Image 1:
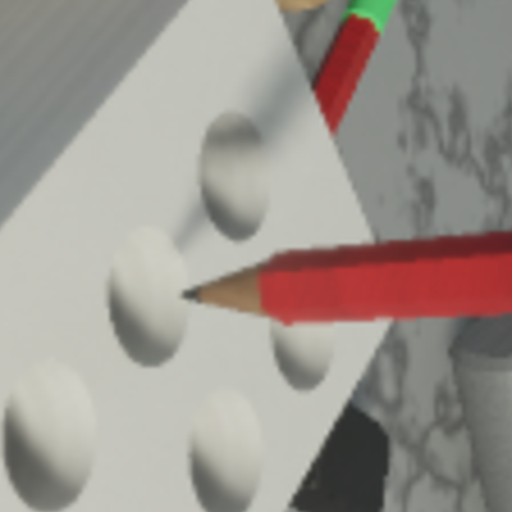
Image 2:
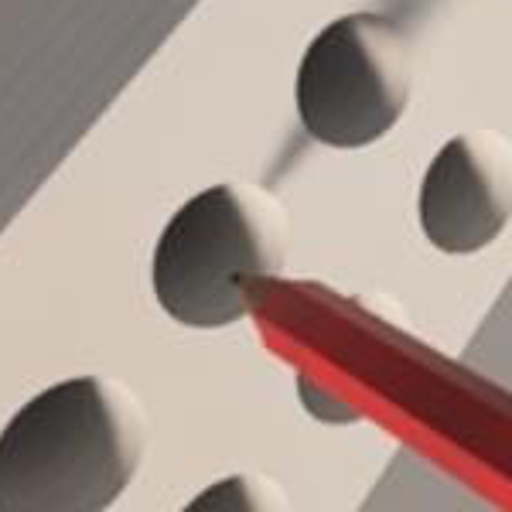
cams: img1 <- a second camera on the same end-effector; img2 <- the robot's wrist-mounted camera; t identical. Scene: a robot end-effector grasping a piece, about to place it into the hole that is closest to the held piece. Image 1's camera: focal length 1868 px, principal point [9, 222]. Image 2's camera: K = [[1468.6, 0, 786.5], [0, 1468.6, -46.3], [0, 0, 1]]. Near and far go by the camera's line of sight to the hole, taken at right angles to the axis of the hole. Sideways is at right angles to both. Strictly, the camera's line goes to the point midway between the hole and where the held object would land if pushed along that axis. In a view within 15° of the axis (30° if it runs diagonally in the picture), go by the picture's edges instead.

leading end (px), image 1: [182, 295]
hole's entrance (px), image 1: [149, 297]
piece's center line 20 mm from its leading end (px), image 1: [352, 283]
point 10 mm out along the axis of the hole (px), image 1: [234, 293]
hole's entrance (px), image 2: [222, 255]
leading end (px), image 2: [233, 277]
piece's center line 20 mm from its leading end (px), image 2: [336, 342]
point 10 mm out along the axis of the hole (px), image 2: [280, 281]
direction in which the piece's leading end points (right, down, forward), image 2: [-0.70, -0.12, 0.70]
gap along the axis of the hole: 0.0054 m
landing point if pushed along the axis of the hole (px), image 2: [202, 262]
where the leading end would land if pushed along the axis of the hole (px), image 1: [137, 297]

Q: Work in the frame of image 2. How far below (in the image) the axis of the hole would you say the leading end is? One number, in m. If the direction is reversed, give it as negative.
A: +0.0014

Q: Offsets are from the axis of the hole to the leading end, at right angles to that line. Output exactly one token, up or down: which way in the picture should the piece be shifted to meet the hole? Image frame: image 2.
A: up

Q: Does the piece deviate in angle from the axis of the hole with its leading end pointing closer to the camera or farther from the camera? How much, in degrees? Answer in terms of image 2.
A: 6 degrees farther

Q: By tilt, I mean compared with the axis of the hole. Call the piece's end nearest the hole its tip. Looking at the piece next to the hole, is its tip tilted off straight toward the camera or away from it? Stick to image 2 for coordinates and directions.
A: Its tip is tilted off away from the camera.

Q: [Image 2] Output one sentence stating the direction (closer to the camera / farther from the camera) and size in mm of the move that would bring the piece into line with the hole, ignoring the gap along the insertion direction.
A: Move it 1.6 mm farther from the camera.

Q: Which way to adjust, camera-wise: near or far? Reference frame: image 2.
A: Far.

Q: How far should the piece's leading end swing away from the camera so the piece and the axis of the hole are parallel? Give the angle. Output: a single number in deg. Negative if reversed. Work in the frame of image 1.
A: -6
